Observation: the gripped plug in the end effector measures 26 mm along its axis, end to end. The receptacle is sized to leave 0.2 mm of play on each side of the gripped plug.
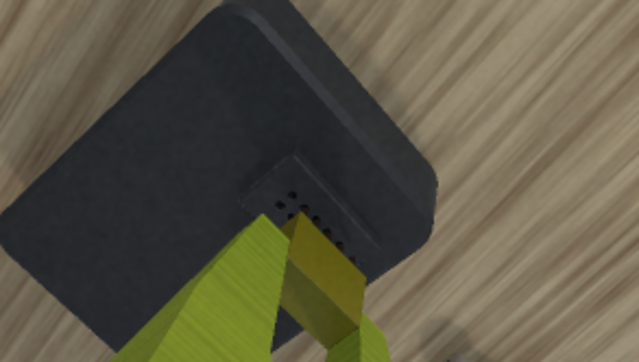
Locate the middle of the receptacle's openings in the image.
[309, 225]
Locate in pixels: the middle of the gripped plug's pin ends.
[322, 239]
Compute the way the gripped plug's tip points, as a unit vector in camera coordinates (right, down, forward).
[0.07, -0.47, 0.88]
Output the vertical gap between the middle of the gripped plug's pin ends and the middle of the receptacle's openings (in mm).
3.3 mm
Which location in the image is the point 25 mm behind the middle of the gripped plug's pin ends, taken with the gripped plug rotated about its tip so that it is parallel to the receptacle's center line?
[299, 303]
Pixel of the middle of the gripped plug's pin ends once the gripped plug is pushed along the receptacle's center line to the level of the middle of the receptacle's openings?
[325, 232]
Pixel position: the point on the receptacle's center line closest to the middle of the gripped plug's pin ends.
[306, 232]
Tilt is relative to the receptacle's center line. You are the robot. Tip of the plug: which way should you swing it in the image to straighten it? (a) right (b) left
a
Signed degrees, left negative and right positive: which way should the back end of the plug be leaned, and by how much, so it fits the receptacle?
-3°
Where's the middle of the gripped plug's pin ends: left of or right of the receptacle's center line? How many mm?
right, 3.6 mm
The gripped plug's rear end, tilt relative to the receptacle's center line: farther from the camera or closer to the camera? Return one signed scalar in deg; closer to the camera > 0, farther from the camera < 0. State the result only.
+2
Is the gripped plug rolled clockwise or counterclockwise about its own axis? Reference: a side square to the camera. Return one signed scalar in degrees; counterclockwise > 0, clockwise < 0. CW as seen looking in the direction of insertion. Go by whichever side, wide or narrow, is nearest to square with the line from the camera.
-35
